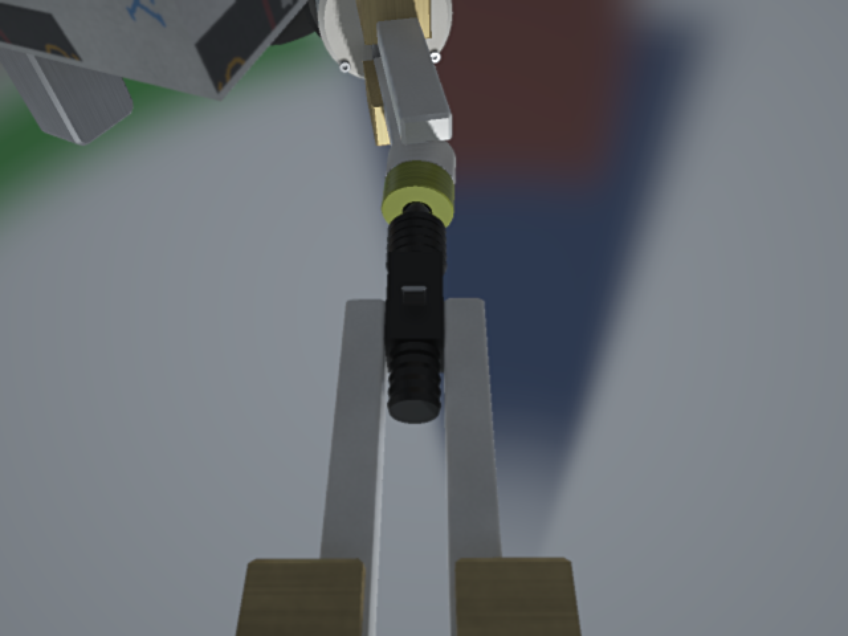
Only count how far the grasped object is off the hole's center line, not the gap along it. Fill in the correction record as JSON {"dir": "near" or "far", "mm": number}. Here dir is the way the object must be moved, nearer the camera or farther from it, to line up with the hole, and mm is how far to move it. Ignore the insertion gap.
{"dir": "far", "mm": 8.6}
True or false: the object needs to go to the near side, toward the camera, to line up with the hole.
False
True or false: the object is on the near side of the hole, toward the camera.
True
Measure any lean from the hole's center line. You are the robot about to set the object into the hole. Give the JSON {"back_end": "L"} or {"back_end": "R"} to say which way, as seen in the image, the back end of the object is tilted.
{"back_end": "R"}
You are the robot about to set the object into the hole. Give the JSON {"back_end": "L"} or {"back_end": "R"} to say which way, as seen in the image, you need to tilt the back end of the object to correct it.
{"back_end": "L"}
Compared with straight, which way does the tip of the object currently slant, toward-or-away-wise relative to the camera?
Away from the camera
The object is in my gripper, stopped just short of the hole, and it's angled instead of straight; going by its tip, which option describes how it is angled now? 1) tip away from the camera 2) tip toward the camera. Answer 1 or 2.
1
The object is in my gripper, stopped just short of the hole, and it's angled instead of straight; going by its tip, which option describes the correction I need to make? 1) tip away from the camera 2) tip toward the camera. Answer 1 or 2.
2
